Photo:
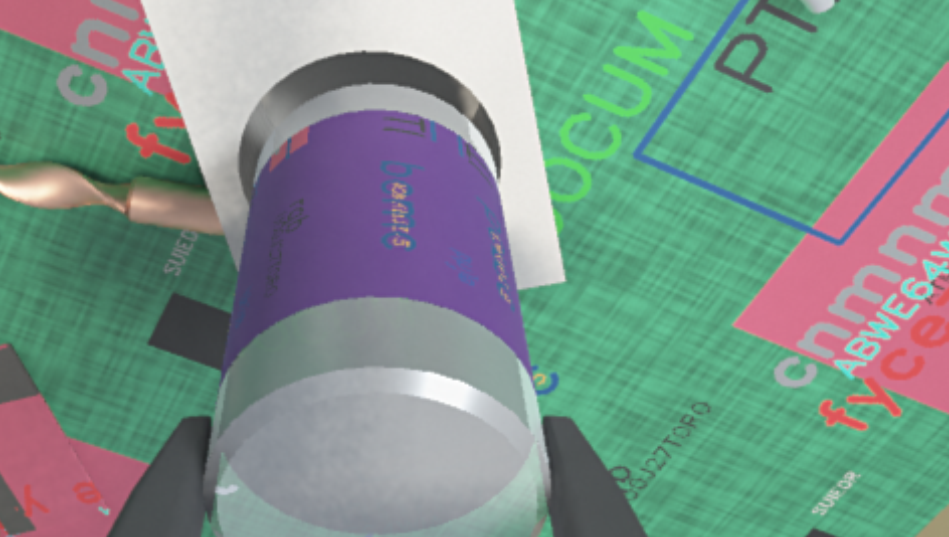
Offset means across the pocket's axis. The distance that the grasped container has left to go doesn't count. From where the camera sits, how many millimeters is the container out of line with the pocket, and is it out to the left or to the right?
1.1 mm, to the right
